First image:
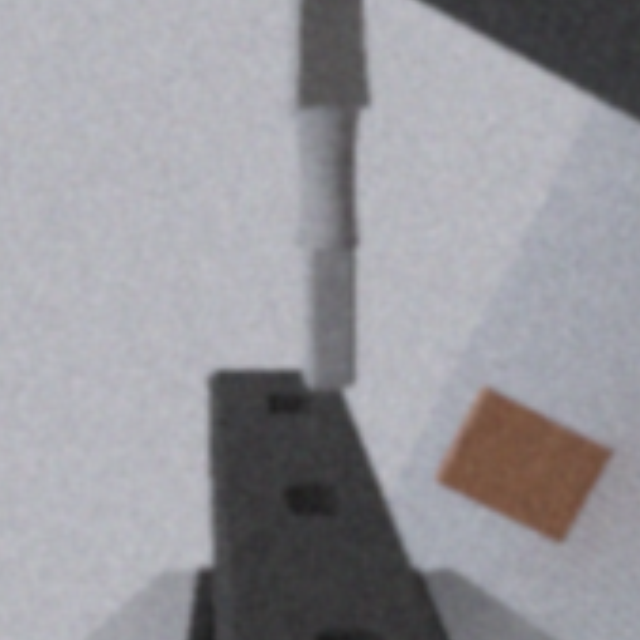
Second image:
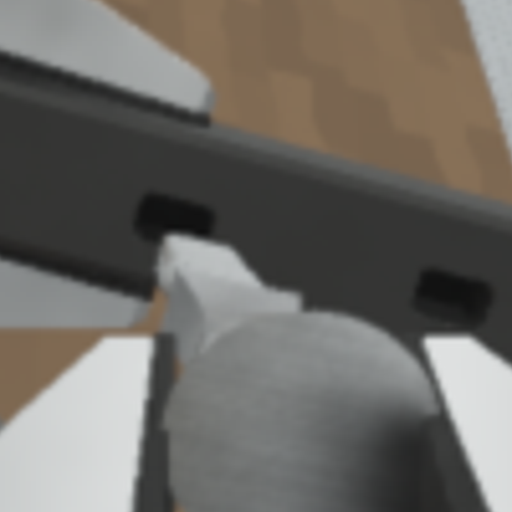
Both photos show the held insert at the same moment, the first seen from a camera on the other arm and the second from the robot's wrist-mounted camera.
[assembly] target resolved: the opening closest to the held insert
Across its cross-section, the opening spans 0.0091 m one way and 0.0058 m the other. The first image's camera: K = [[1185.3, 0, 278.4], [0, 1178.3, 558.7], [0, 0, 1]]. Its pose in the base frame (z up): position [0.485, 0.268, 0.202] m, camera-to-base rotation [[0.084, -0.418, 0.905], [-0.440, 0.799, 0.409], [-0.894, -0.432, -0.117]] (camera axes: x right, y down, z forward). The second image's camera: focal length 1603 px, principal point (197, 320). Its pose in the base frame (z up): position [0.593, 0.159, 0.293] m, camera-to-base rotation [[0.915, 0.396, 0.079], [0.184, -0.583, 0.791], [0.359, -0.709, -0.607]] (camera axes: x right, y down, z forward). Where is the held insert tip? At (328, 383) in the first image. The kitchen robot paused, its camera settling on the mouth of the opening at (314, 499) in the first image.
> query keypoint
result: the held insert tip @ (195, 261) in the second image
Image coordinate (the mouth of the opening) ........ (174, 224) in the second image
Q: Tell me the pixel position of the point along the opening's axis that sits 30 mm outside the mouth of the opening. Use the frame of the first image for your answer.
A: (320, 206)
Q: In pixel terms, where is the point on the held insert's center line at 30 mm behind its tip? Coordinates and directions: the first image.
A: (326, 73)
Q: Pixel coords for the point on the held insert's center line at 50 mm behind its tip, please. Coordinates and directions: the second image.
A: (269, 384)
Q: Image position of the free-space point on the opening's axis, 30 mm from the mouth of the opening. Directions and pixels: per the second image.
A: (166, 272)
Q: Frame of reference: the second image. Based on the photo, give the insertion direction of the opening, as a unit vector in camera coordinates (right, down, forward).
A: [0.01, -0.22, 0.98]
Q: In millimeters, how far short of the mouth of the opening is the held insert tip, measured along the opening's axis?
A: 12 mm
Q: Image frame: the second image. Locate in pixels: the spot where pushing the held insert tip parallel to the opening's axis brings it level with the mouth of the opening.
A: (196, 243)
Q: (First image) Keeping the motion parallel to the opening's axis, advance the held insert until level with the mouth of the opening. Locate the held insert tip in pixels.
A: (326, 488)
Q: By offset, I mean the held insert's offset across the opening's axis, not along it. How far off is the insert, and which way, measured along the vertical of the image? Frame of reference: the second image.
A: 2 mm toward the bottom
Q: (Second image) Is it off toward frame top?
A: No
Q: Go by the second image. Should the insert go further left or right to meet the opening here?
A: left
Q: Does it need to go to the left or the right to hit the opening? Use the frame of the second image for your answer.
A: left
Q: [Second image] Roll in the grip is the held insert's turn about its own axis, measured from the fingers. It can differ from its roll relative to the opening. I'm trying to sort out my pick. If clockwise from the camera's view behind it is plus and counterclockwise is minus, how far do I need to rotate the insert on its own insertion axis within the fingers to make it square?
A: -14.6°
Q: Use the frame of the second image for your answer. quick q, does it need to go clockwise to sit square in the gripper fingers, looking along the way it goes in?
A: no
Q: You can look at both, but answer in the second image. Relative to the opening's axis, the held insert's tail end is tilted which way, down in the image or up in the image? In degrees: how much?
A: Down, 0.9 deg
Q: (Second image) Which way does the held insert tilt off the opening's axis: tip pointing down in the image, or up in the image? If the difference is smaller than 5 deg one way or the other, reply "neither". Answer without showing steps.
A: neither
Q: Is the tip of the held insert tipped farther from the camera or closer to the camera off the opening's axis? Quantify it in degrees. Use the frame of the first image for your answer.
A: Closer, 7.2 deg
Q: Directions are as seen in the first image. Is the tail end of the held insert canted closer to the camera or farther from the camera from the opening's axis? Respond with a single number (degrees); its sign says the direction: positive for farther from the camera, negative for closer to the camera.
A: 7.2
